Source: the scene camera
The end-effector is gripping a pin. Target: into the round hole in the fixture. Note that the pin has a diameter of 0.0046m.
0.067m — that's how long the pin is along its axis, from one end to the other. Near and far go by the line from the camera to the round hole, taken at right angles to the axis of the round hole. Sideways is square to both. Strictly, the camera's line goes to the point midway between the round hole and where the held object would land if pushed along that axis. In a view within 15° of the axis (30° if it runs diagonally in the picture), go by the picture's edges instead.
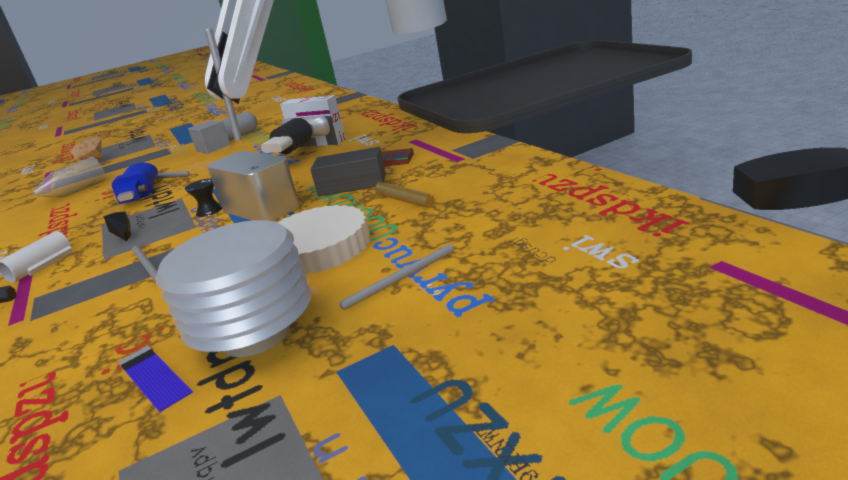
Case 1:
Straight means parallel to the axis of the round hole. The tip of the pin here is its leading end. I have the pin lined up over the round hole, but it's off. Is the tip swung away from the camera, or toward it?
Toward the camera.

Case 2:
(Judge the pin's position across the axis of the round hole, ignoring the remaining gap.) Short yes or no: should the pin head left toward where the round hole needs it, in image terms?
No

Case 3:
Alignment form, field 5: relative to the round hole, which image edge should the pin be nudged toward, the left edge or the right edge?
Right edge

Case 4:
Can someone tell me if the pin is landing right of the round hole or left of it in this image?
It's landing left of it.

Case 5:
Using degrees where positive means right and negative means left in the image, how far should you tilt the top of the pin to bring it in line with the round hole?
-3°

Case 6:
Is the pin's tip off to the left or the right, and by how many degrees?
The left, 3°
